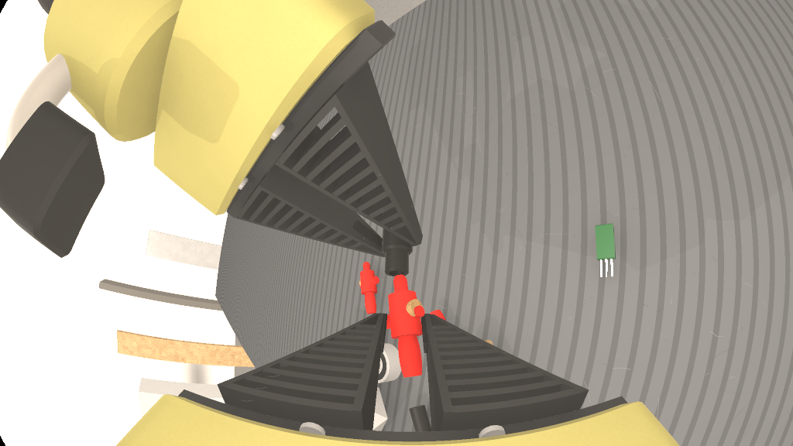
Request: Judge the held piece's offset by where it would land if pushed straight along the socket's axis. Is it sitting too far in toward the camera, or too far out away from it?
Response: Too far out away from it
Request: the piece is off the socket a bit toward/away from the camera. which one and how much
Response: away, 2.4 mm
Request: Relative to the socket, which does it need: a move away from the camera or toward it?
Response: toward
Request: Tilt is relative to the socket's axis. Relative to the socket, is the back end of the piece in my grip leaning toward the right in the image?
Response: Yes
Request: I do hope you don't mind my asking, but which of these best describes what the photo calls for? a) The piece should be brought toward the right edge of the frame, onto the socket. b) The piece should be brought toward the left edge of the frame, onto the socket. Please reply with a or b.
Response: b
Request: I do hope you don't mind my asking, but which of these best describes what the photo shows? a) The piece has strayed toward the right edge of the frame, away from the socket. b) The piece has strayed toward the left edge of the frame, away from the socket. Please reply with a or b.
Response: a
